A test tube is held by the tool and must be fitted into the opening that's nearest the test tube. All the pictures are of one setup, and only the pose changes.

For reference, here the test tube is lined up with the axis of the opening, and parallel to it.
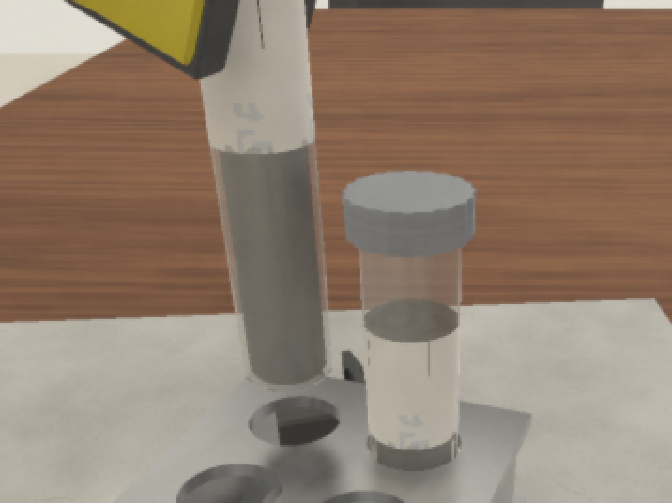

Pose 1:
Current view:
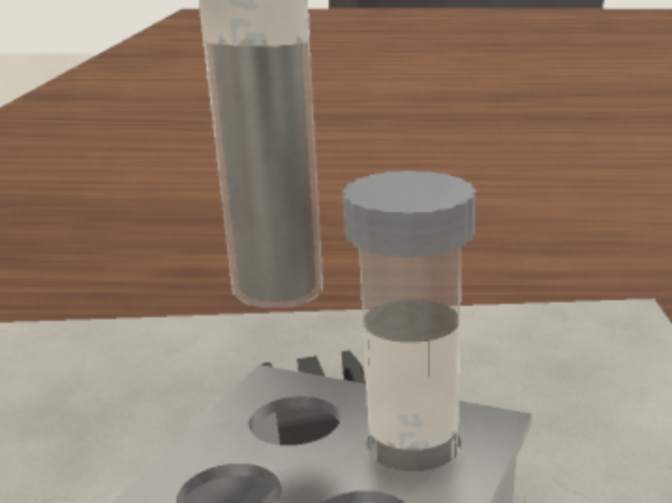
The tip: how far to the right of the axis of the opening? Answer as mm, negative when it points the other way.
0
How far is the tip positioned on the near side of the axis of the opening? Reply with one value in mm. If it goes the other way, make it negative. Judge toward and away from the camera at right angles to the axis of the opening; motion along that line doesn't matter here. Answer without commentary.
-7
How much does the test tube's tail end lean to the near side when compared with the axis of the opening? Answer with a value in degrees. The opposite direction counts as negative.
-3
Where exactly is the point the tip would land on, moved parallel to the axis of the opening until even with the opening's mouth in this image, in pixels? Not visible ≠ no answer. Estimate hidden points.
(291, 403)
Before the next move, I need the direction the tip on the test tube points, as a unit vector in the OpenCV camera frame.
[-0.02, 0.85, 0.53]
